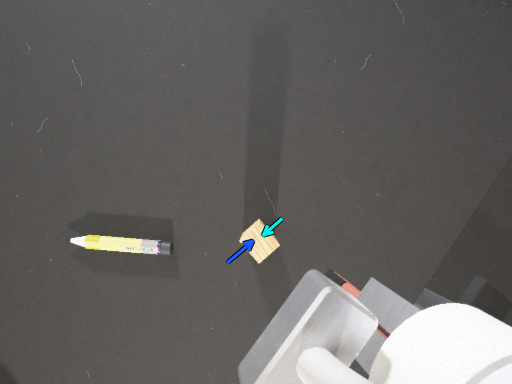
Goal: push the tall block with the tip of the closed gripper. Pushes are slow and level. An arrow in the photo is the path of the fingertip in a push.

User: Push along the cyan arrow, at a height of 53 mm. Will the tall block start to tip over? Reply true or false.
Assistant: true
